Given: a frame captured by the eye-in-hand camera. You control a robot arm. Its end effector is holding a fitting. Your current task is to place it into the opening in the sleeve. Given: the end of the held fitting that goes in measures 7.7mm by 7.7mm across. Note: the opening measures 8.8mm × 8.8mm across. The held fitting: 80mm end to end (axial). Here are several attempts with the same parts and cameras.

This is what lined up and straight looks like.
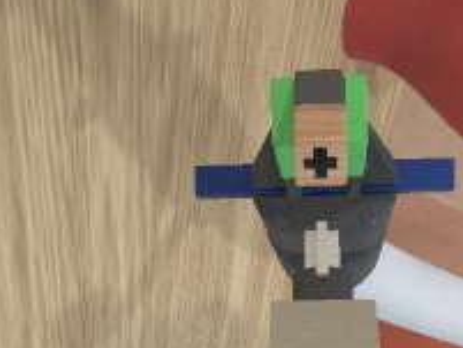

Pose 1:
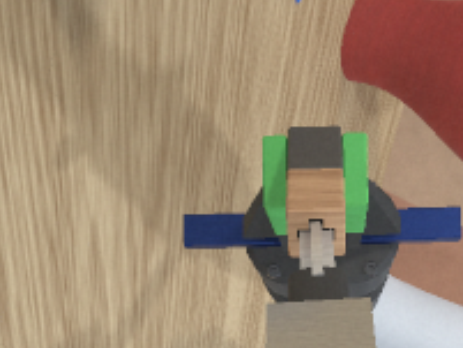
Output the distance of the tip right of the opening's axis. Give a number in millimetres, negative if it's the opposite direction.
0.0
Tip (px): [316, 234]

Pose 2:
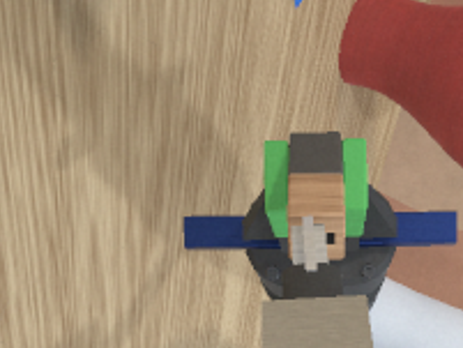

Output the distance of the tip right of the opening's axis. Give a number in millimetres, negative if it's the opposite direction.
-2.0
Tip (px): [308, 228]

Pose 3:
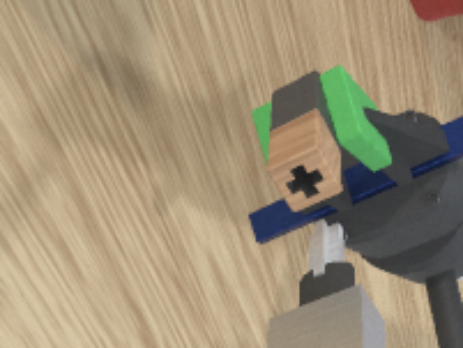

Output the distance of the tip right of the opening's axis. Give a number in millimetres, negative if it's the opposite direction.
5.1
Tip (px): [326, 232]

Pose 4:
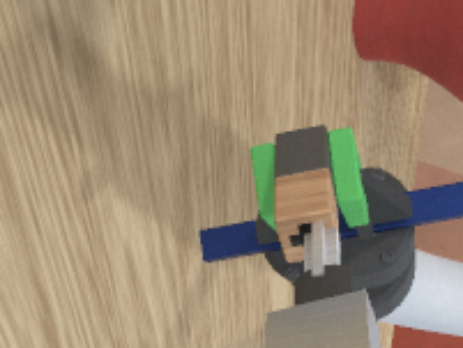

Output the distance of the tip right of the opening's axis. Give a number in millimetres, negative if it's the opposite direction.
3.2
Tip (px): [321, 234]

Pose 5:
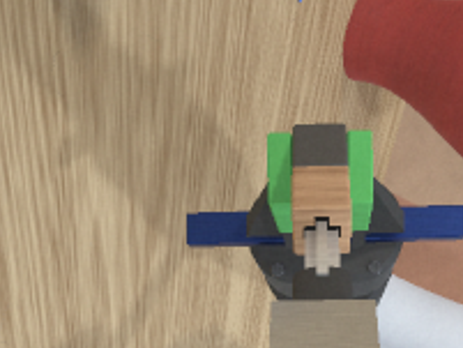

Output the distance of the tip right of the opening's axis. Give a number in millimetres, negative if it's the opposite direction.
0.0
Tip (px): [321, 234]

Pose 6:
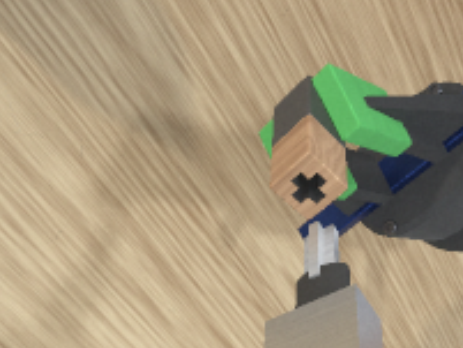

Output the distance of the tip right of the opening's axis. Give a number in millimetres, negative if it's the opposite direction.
2.8
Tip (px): [321, 234]

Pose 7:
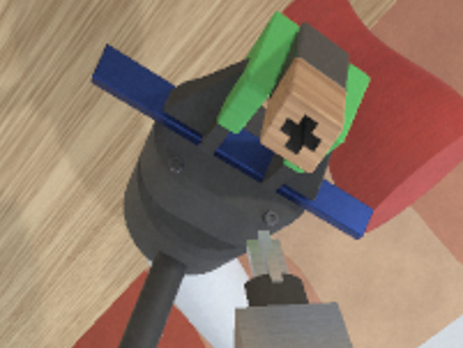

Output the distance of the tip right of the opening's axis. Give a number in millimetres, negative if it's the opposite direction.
-4.4
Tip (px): [262, 243]
